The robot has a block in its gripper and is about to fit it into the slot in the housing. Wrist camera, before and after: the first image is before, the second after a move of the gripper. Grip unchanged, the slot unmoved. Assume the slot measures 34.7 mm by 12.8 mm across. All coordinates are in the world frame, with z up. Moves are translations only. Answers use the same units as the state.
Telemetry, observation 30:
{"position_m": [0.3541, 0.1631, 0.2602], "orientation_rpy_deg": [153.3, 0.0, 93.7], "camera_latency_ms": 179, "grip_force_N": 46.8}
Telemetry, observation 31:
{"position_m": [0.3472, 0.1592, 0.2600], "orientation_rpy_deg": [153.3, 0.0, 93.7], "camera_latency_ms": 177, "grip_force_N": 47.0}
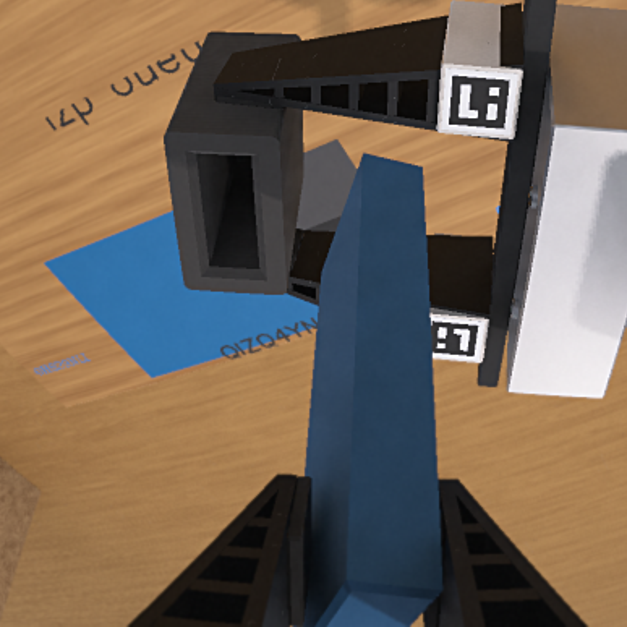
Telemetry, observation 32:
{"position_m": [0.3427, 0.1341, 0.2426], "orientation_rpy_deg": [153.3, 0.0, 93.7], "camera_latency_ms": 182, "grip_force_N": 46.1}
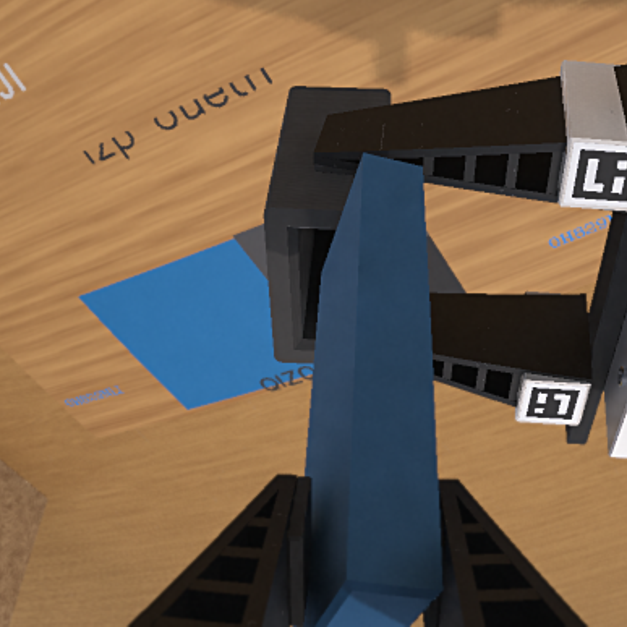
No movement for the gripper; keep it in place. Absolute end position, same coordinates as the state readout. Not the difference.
[0.3427, 0.1341, 0.2426]
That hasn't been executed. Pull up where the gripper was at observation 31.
[0.3472, 0.1592, 0.2600]
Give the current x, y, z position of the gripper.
[0.3427, 0.1341, 0.2426]
